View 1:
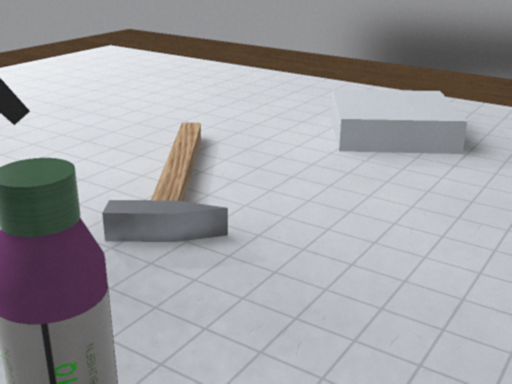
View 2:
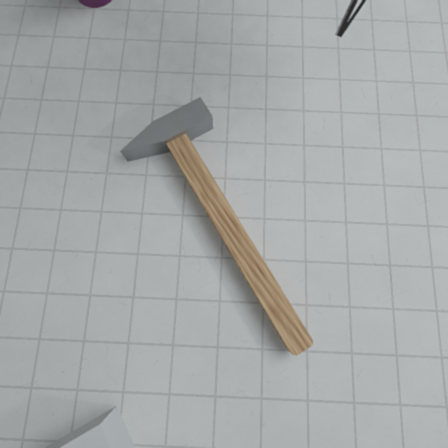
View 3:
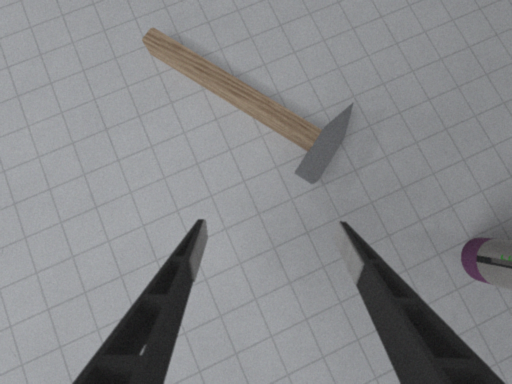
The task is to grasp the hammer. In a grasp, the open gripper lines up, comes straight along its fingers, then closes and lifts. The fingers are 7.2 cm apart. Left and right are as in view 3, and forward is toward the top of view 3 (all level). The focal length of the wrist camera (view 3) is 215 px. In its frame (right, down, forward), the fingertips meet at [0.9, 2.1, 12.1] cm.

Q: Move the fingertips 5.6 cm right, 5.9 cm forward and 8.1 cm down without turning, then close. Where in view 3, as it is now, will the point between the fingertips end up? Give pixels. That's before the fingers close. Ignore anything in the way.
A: [321, 163]

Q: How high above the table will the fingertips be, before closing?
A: 1.1 cm

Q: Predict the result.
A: It's held firmly, and lifts cleanly.

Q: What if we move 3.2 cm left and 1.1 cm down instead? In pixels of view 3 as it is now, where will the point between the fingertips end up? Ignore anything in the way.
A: [218, 228]

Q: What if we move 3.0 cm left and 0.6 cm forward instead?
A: [218, 219]
